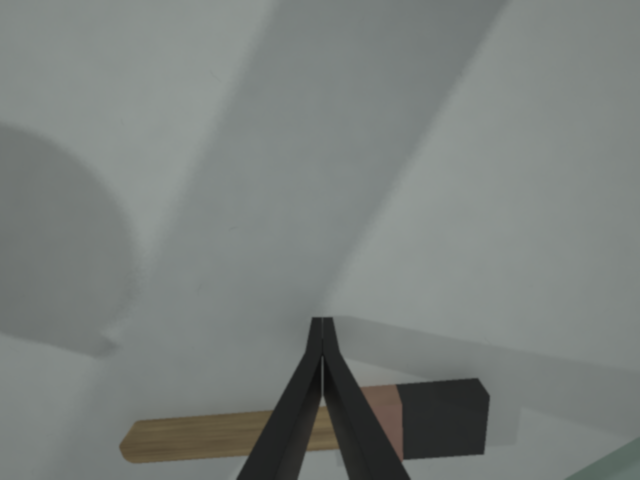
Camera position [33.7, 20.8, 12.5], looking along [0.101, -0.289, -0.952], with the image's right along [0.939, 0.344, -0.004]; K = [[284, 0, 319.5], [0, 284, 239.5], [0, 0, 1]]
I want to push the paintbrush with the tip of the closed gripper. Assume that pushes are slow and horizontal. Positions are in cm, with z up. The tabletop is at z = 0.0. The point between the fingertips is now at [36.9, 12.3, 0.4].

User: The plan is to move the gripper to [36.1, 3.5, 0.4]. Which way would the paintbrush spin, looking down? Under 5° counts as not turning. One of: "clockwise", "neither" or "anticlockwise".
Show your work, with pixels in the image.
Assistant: The push goes from [322, 336] to [258, 452].
In the image, it goes mostly down.
The center of mass is at [335, 427].
The push's line passes left of the center of mass.
Pushing down, left of the center of mass, turns it counterclockwise.
Answer: anticlockwise

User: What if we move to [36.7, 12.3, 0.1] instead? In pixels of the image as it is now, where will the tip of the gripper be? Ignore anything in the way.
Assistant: [319, 332]
